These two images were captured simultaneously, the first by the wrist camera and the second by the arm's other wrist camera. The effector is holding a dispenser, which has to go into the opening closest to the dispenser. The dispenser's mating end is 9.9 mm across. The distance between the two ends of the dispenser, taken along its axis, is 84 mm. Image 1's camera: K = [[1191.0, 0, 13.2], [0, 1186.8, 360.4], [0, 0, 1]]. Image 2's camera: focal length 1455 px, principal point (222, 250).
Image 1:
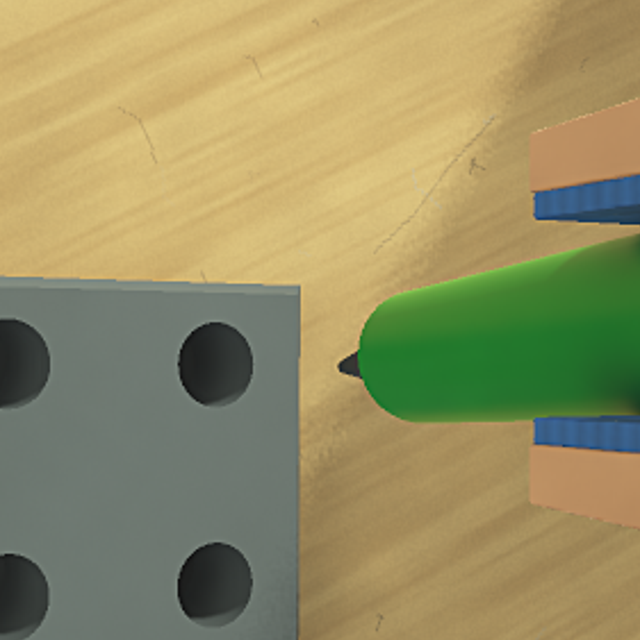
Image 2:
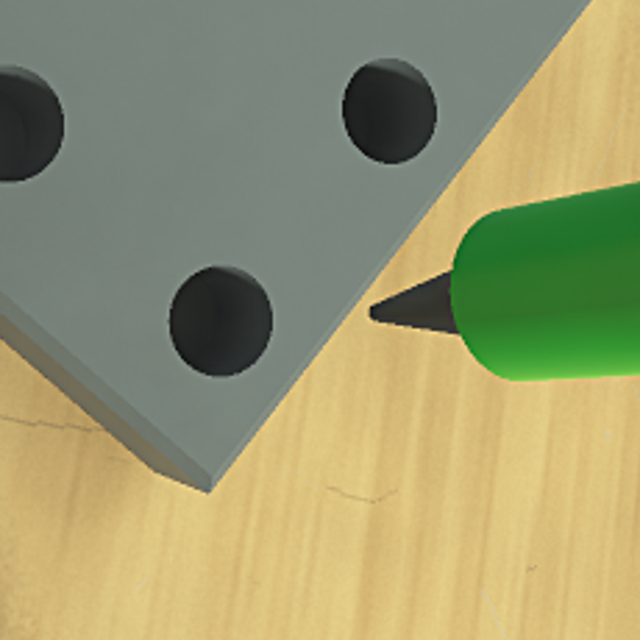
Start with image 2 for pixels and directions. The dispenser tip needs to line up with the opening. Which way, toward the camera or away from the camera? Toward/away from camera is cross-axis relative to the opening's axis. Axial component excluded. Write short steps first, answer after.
Image 2: leading end at (375, 312), opening at (221, 321)
Image 1: leading end at (343, 366), opening at (216, 364)
Let g be the gap along the axis, d the offset away from image 2's camera, and s the offset downward in image 2
s ≈ -2.6 mm
In image 2 it looks 17.6 mm out along the axis: 0.37 g + 0.93 d + 0.02 s = 17.6
In image 1 it looks 19.0 mm out along the axis: 0.5 g - 0.52 d + 0.7 s = 19.0
Solving: g = 43.4 mm, d = 1.7 mm
So: Toward

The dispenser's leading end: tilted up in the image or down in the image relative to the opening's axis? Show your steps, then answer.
Leading end at (375, 312)
30 mm back along its center line: (561, 289)
If it were straight, that would be at (519, 321)
The difference has a component of 36.5 px up in the image
At about 10.3 px/mm, that's 36.5 / 10.3 = 3.5 mm
Its tail end leans asin(3.5 / 30) = 7° that way, so its leading end points down in the image
So: Down

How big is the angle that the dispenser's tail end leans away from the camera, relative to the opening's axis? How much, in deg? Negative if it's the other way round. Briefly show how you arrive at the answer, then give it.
Leading end at (375, 312)
30 mm back along its center line: (561, 289)
If it were straight, that would be at (519, 321)
The difference has a component of 43.0 px away from the camera
At about 8.77 px/mm, that's 43.0 / 8.77 = 4.9 mm
Its tail end leans asin(4.9 / 30) = 9° that way, so its leading end points toward the camera
So: 9

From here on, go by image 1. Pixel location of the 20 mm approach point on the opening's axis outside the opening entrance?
(274, 365)

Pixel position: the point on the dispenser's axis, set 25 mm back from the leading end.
(425, 355)

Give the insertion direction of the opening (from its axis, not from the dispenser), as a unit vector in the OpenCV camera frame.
[-0.34, 0.00, 0.94]

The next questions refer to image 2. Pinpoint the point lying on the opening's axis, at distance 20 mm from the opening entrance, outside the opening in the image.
(277, 326)

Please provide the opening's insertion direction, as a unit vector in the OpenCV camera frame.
[-0.37, 0.01, 0.93]

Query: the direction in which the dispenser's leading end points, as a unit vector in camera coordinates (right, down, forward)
[-0.52, 0.11, 0.85]

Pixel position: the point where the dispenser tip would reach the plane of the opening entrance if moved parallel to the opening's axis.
(233, 304)

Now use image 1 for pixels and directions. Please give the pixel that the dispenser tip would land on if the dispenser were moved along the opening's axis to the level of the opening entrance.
(201, 365)
